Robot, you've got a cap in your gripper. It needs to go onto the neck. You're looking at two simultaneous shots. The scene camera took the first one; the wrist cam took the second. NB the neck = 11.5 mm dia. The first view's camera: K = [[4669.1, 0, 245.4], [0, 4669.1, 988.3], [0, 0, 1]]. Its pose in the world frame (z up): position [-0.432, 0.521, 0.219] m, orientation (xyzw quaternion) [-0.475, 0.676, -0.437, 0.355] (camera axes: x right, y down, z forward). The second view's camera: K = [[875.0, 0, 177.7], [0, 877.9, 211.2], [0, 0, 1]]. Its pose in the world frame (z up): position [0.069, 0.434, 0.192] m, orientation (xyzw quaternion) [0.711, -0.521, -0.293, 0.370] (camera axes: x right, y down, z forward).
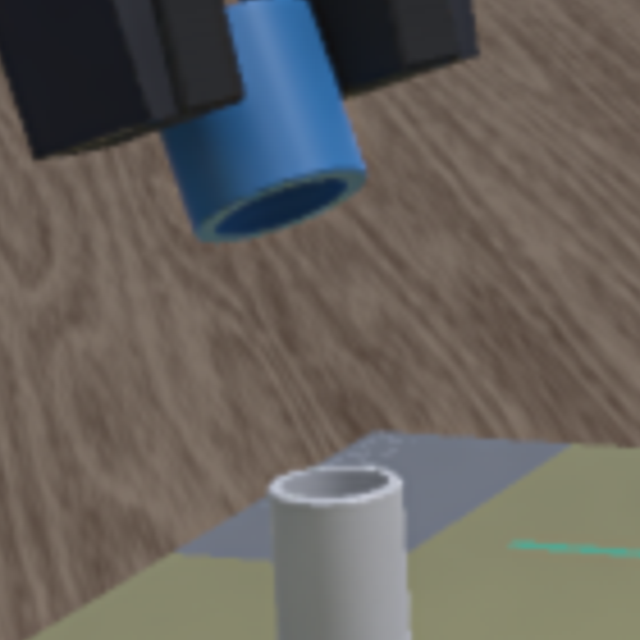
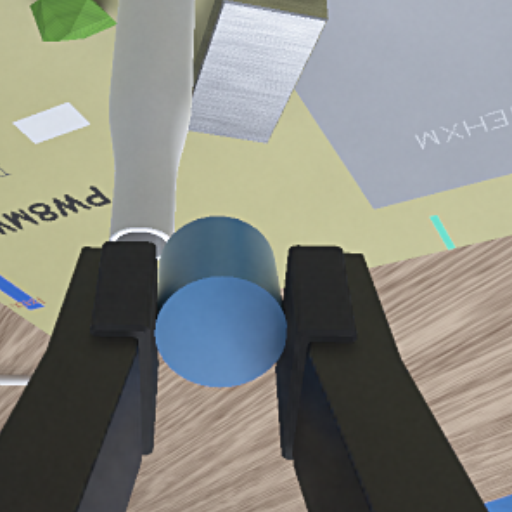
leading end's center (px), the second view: (217, 267)
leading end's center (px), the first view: (281, 207)
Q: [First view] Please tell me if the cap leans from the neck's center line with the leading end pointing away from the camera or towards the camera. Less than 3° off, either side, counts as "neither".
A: towards
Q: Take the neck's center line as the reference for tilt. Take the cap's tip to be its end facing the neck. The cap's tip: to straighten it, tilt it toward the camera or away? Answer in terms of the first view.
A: Away, by 26°.
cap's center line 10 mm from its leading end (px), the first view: (245, 104)
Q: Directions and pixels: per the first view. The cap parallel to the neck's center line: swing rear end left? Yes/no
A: no
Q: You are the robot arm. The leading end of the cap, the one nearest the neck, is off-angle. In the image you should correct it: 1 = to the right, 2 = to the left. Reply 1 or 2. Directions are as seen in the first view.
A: 2
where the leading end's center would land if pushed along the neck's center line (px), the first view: (294, 405)
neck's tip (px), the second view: (141, 245)
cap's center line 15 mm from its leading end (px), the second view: (220, 326)
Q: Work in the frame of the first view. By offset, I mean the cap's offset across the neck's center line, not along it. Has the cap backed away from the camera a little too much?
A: Yes
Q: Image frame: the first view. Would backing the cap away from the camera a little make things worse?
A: Yes
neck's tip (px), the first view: (334, 483)
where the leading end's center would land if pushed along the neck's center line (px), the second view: (217, 164)
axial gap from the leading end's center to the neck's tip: 0.0182 m
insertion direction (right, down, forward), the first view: [0.07, 0.93, 0.37]
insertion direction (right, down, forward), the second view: [0.03, -0.83, 0.55]
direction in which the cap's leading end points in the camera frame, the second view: [0.01, -0.44, 0.90]
